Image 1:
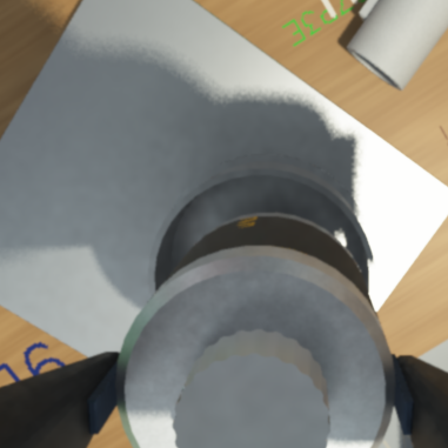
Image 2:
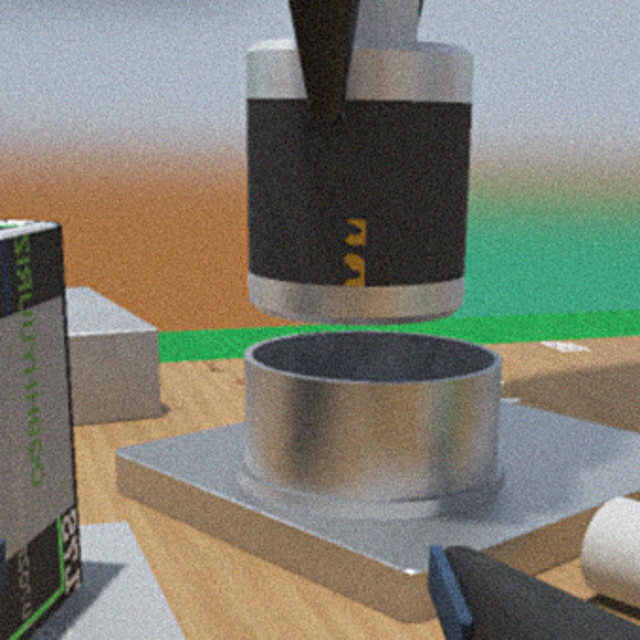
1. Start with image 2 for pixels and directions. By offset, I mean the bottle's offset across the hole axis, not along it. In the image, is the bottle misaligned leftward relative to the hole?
Yes

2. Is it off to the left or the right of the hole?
left

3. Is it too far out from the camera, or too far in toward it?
Too far in toward the camera, 1.5 mm.
